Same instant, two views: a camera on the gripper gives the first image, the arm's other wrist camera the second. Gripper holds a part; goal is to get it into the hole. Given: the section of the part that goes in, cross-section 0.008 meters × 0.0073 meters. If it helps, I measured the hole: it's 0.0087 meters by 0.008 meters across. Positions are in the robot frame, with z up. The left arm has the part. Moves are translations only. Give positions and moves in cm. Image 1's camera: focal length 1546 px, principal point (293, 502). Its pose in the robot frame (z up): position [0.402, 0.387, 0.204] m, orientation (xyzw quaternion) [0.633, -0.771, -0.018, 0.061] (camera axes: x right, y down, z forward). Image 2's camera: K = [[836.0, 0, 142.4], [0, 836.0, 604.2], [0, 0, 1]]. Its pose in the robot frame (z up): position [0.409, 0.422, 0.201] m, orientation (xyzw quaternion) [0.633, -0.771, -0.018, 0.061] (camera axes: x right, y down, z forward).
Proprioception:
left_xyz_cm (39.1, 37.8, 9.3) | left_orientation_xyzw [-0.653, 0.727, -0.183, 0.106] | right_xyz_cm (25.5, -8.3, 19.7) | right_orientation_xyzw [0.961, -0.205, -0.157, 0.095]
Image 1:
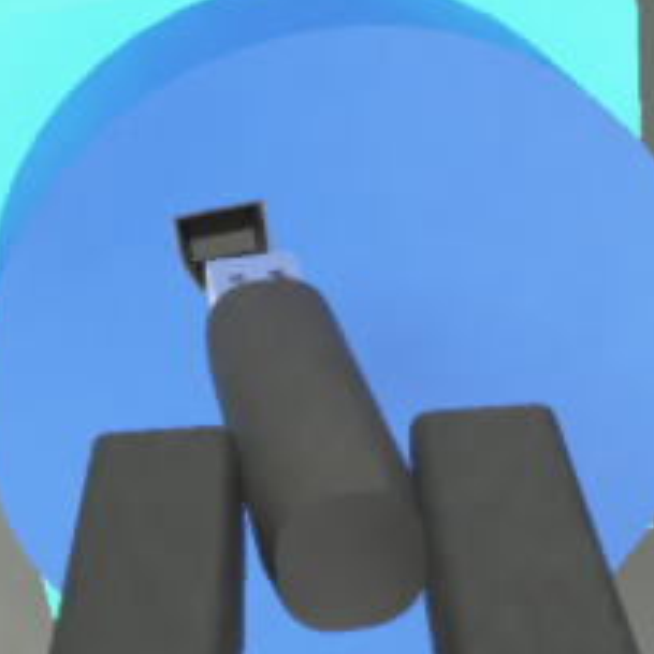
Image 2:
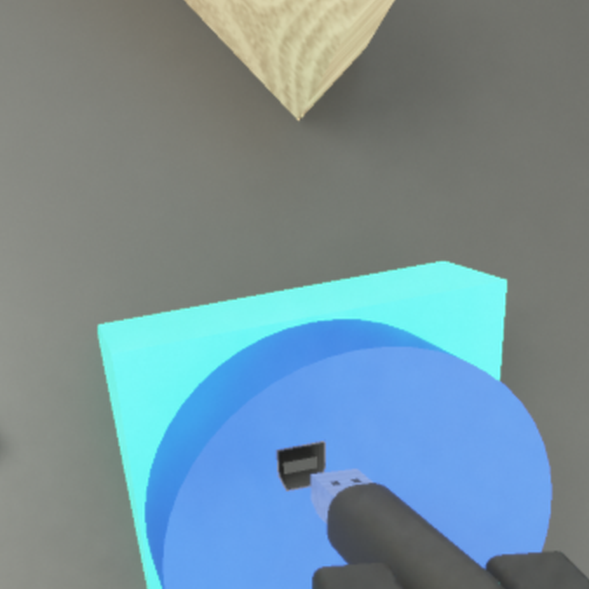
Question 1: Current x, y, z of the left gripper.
(39.1, 37.8, 9.3)

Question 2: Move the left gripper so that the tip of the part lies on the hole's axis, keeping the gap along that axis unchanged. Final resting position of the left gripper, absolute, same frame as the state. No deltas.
(39.1, 37.9, 9.3)

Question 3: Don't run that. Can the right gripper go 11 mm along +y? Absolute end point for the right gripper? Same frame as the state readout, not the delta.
(25.5, -7.2, 19.7)
